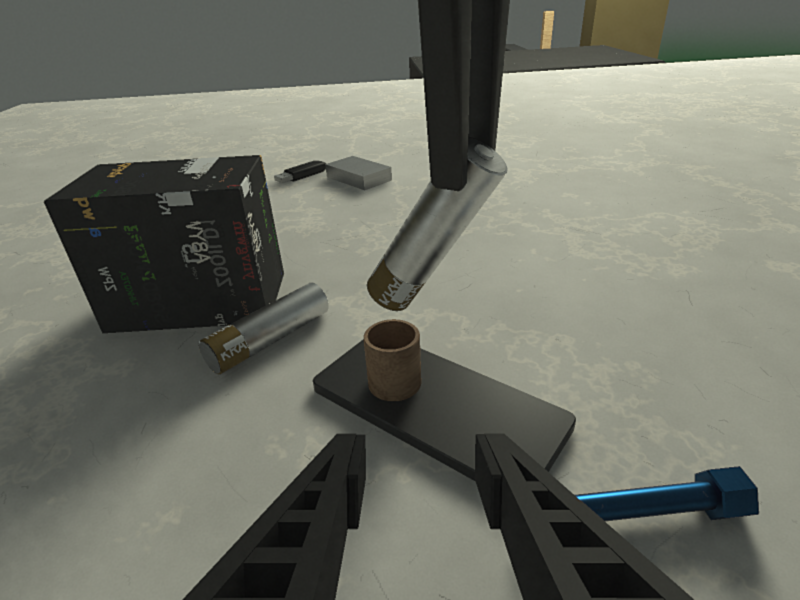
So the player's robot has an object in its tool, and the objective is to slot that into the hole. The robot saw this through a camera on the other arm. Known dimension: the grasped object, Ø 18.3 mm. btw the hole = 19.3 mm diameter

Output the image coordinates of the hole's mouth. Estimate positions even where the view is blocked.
(391, 334)

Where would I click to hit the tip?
(388, 293)

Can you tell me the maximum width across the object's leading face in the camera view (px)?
48 px

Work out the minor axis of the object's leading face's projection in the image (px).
30 px

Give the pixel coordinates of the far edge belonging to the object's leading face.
(389, 277)

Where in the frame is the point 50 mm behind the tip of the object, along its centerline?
(456, 192)

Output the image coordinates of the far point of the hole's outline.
(390, 321)

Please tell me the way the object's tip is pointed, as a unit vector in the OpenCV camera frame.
[-0.45, 0.63, 0.63]

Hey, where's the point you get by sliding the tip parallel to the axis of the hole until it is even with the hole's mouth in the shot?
(391, 334)

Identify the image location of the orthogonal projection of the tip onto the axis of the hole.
(388, 293)

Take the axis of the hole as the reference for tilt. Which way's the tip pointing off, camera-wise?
Away from the camera.

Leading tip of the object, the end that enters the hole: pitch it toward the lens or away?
Toward the lens

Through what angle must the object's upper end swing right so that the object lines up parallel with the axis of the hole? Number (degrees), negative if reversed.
-29

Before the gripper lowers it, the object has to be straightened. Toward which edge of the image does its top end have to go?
Left
